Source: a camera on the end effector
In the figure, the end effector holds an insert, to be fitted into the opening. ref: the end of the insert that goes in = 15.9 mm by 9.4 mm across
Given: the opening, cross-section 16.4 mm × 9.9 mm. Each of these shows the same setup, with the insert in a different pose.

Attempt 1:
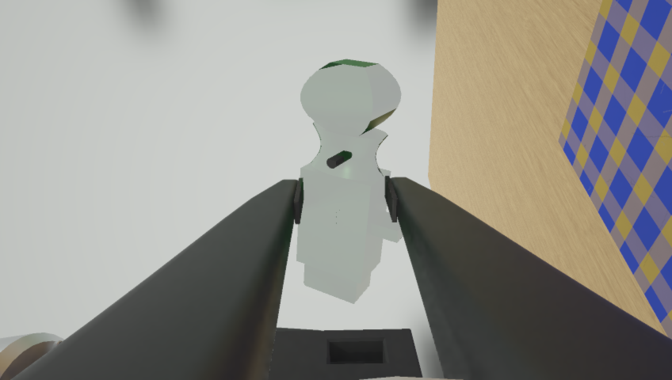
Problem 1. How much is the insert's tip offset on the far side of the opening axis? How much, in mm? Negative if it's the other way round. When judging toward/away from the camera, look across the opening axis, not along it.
0
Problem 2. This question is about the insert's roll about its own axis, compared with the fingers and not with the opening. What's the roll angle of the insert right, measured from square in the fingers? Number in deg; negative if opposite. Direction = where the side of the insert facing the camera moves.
-29
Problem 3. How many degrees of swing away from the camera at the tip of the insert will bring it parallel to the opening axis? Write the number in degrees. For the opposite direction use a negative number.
-3
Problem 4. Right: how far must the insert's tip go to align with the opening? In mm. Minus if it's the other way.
6
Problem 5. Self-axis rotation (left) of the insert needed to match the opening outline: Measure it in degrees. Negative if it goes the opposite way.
-28
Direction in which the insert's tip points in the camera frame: [-0.07, 0.91, 0.40]

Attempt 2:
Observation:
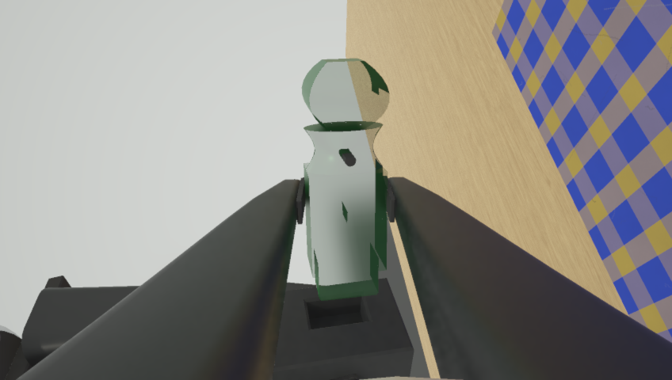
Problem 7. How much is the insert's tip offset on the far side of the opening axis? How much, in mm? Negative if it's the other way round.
0
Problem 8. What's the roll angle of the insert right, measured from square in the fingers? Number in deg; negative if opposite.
9
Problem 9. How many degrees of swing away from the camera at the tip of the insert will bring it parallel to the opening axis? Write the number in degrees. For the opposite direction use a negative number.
15
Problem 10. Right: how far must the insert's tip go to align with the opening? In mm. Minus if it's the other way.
-2
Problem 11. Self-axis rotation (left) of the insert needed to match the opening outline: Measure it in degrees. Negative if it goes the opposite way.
-1
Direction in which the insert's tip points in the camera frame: [0.02, 0.94, 0.35]

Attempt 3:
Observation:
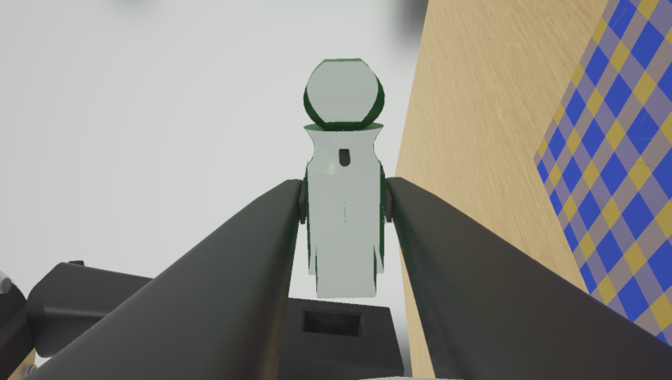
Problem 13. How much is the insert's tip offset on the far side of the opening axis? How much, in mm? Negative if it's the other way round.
1
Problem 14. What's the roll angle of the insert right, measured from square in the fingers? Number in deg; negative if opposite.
0
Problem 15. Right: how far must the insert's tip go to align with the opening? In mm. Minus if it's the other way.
-2
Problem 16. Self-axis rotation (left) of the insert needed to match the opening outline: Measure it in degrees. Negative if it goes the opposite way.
-1
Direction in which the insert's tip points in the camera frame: [0.02, 0.94, 0.35]

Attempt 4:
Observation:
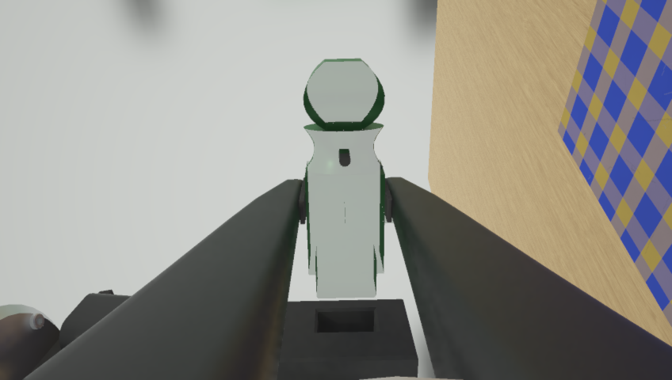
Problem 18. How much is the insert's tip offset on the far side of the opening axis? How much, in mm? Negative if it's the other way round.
0
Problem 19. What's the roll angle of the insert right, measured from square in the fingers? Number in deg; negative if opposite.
0
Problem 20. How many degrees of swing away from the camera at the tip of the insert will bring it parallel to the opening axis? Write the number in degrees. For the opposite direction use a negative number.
0
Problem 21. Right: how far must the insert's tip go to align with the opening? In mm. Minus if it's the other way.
0
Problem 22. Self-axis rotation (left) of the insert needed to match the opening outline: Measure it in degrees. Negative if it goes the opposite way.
0
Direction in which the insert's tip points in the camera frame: [0.02, 0.94, 0.35]

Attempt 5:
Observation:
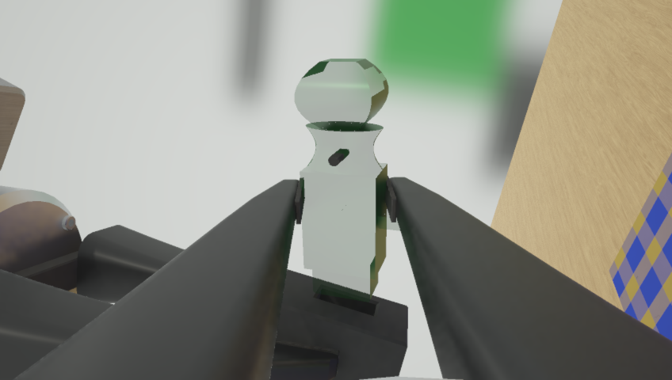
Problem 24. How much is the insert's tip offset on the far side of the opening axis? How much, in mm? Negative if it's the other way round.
-2
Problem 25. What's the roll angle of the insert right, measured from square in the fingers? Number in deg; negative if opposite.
-19
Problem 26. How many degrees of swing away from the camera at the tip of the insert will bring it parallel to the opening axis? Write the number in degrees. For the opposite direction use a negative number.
-13
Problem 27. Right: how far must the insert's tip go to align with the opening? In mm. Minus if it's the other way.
1
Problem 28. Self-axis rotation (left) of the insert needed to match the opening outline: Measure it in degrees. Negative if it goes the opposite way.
-8
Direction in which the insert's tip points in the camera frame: [0.02, 0.94, 0.35]

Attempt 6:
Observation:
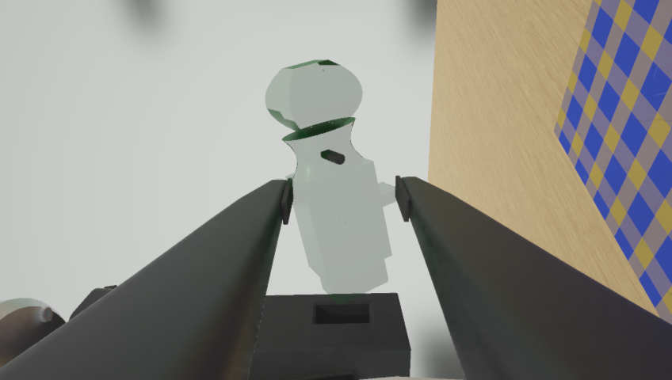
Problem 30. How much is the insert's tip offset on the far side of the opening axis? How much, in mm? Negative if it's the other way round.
-5
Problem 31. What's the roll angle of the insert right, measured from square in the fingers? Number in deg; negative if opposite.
26
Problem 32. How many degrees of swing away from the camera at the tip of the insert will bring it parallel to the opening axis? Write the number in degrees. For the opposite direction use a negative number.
-1
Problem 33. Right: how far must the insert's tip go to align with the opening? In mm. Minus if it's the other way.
-4
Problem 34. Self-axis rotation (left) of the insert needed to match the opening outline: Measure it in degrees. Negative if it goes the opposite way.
26
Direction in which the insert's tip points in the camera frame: [0.21, 0.91, 0.35]

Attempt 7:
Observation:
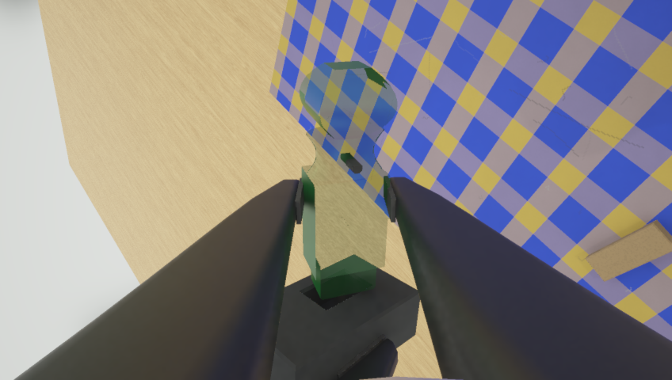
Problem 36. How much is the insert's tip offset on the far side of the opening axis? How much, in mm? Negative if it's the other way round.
0
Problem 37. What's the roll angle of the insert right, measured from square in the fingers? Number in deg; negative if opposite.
18
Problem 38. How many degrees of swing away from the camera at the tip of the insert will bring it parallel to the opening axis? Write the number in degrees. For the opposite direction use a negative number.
-3
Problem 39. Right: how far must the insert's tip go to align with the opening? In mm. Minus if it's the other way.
-2
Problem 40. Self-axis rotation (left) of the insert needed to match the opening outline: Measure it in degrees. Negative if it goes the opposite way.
-24
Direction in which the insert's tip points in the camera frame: [-0.01, 0.89, 0.45]

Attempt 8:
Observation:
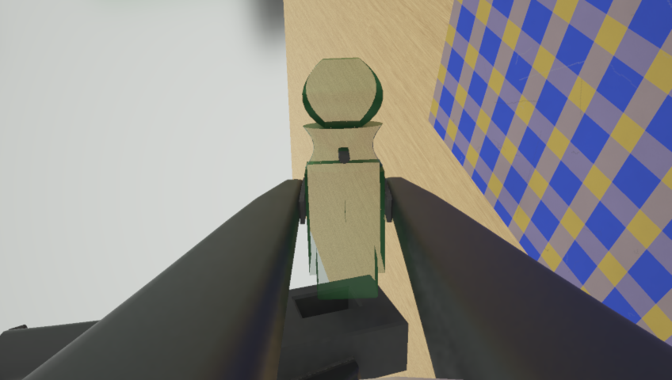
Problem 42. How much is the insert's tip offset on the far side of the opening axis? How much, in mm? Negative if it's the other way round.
-3
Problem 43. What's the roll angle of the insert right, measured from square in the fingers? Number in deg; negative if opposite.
0
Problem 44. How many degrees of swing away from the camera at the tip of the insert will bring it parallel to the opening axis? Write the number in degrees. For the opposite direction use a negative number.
2
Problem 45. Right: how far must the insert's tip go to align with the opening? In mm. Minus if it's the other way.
-6
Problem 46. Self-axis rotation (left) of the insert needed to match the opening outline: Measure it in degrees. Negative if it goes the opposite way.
-17
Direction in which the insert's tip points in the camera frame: [0.03, 0.95, 0.31]
